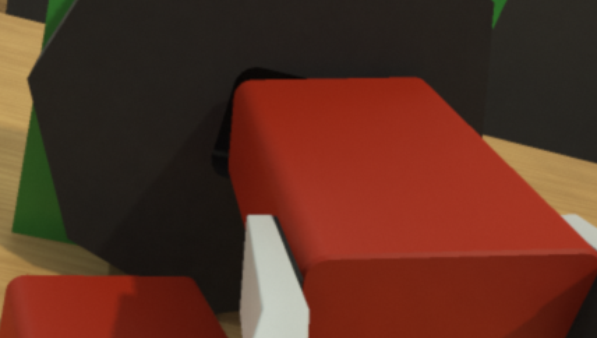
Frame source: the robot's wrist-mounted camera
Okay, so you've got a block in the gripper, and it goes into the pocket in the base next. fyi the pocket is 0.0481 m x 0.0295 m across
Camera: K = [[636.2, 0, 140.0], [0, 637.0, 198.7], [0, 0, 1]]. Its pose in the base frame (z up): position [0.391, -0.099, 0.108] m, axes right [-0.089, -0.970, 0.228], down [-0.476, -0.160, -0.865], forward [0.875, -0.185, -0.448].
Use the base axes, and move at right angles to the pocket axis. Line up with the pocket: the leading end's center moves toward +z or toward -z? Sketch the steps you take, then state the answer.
Move to the right ≈ -1.2 mm, along [-0.09, -0.97, 0.23]
Move toward the bottom of the picture ≈ 3.8 mm, along [-0.02, -0.23, -0.97]
z: -1.2 × 0.23 + 3.8 × -0.97 = -4.0 mm
=> -z

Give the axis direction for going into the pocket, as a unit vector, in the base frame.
[1.00, -0.09, 0.00]

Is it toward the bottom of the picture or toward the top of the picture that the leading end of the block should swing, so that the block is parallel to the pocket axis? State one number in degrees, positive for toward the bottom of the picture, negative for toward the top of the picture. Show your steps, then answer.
Leading end at (323, 129)
50 mm back along its center line: (400, 259)
If it were straight, that would be at (398, 234)
The difference has a component of 26.1 px toward the bottom of the picture
At about 4.98 px/mm, that's 26.1 / 4.98 = 5.2 mm
Its rear end leans asin(5.2 / 50) = 6° that way, so its leading end points toward the top of the picture
=> 6

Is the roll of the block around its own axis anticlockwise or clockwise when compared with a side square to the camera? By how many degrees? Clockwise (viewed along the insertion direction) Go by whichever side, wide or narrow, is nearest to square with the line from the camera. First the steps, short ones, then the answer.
Across its leading end, its midline runs from (233, 131) to (414, 128)
Square to the camera, that would run from (244, 175) to (410, 80)
So it's rolled about 34° clockwise
=> clockwise, 34°

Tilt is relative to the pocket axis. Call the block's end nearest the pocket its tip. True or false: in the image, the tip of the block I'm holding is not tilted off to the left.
False

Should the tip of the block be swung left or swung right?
It should be swung right.

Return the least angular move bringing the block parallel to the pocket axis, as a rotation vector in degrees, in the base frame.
[0, 5, -3]

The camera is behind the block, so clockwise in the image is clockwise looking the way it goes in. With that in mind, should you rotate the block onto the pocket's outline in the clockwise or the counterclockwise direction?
Rotate it in the clockwise direction.

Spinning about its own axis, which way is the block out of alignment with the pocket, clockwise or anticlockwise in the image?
It's out anticlockwise.

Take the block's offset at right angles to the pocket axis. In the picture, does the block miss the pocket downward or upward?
It misses upward in the picture.

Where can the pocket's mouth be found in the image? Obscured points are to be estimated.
(315, 141)

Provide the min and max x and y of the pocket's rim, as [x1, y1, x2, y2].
[205, 62, 430, 211]

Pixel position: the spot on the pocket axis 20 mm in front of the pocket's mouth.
(337, 175)

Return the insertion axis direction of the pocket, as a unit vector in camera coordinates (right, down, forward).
[0.00, -0.46, 0.89]

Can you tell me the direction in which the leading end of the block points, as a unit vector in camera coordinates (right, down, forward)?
[-0.03, -0.55, 0.83]

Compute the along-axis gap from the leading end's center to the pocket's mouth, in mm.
2.0 mm

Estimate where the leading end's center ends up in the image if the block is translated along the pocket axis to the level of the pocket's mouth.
(321, 126)
